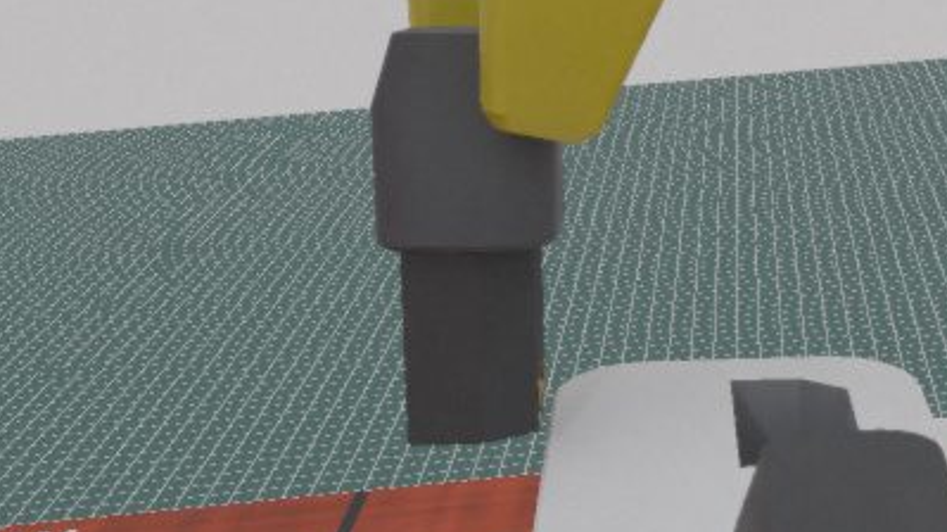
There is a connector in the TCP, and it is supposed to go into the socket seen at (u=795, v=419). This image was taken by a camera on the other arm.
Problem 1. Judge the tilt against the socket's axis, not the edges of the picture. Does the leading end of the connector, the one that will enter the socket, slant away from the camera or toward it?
toward
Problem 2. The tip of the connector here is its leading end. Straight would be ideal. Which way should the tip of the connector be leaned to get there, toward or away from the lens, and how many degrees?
Away from the lens, 7.7°
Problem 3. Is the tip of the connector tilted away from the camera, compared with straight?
No
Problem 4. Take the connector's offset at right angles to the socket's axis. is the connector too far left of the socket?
yes
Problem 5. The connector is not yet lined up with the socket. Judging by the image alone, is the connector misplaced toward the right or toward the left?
Toward the left
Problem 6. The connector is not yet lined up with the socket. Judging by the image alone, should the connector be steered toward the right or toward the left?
Toward the right
